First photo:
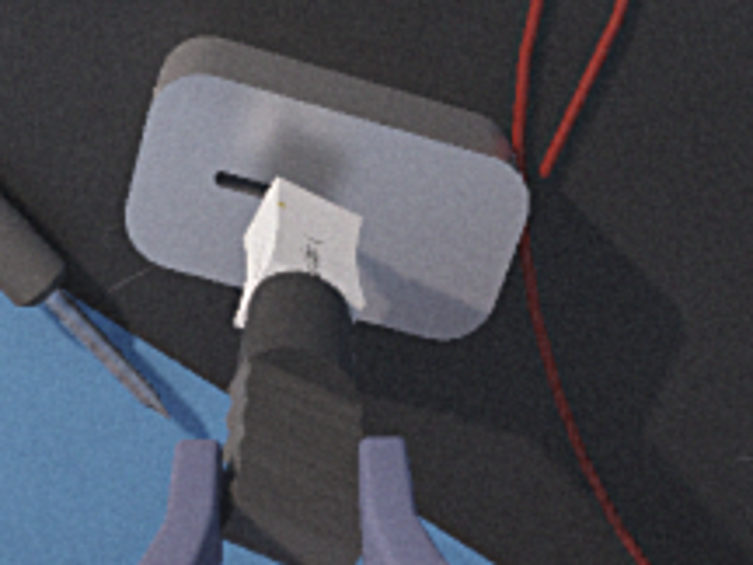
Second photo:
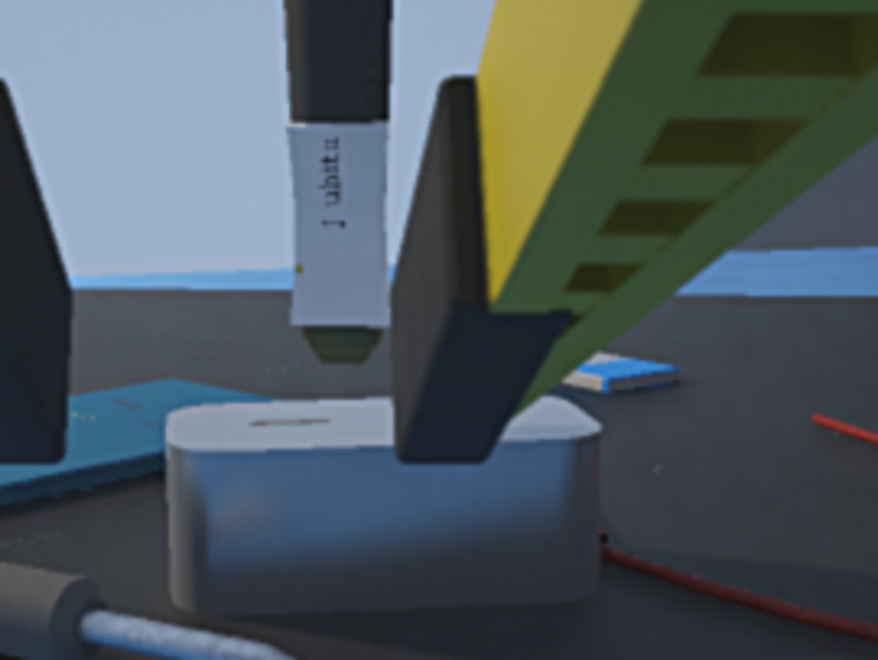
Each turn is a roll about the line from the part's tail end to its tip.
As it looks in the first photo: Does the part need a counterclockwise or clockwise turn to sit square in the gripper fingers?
Counterclockwise
